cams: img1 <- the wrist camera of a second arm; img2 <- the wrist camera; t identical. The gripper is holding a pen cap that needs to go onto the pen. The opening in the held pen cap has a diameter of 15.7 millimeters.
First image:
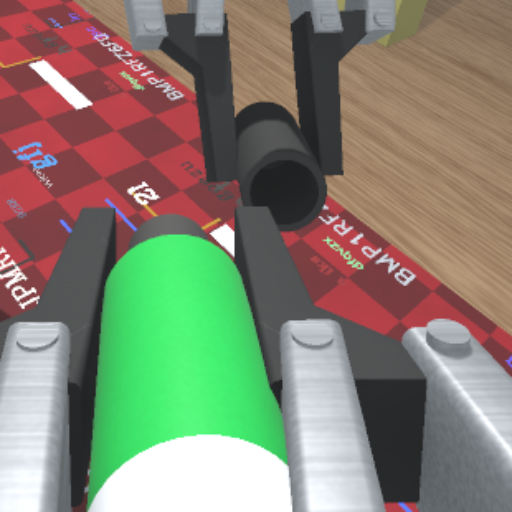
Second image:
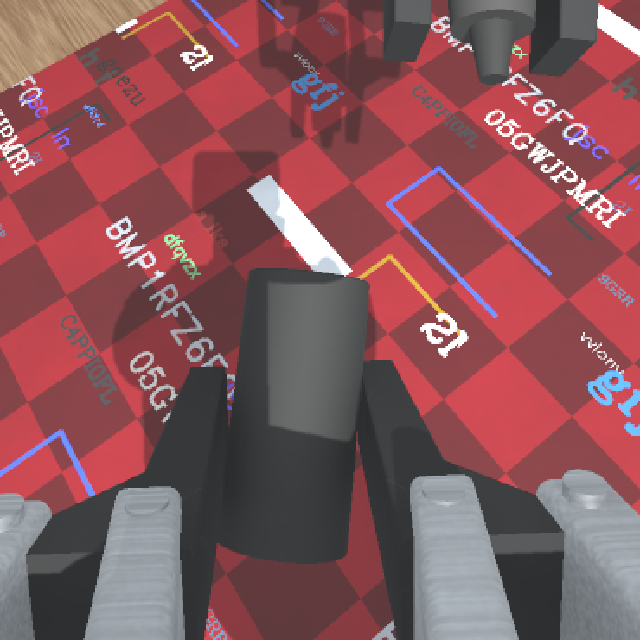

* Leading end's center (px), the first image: (284, 192)
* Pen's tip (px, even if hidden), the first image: (166, 227)
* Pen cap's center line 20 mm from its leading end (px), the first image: (272, 160)
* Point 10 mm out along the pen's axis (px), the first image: (163, 203)
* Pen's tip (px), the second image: (493, 79)
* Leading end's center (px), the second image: (309, 277)
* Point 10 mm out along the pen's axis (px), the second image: (495, 139)
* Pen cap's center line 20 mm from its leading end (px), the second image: (295, 406)
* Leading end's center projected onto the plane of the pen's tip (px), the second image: (315, 90)
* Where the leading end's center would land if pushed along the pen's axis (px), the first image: (322, 264)

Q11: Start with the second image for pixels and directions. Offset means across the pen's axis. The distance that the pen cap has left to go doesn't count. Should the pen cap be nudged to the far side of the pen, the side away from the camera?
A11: No

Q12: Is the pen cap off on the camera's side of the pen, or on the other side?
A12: the other side

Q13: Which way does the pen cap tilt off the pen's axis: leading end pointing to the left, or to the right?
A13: Right

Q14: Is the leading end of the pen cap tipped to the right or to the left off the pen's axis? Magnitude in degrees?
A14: 4.0 deg right

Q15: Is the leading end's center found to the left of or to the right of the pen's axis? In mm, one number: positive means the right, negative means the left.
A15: -29.2

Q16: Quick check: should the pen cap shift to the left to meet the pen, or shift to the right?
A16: It should shift to the right.

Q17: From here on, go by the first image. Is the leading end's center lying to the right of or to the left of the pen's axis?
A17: Right
